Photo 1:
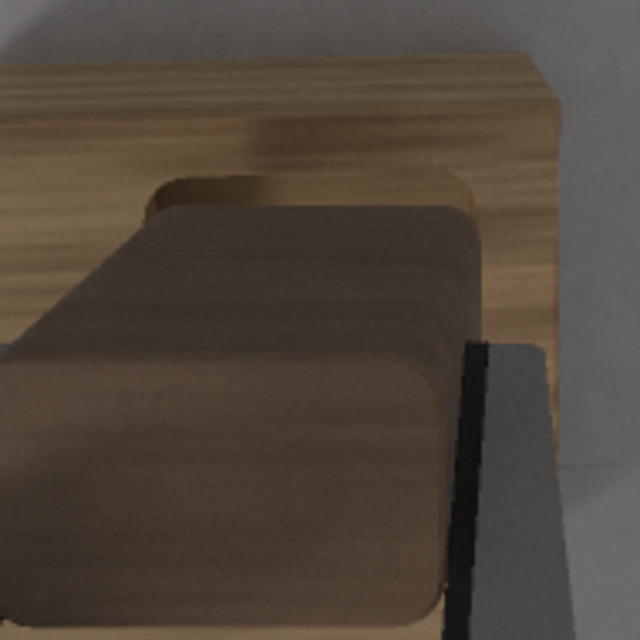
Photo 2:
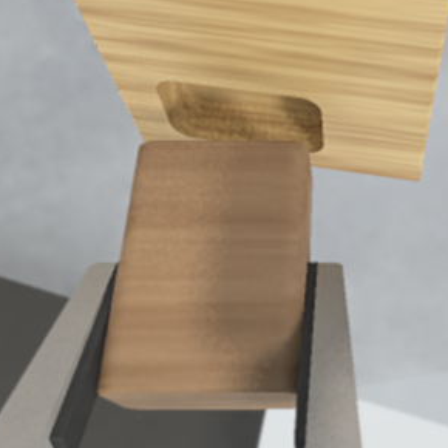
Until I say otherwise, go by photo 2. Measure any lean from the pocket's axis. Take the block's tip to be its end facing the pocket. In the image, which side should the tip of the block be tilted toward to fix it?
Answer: Right
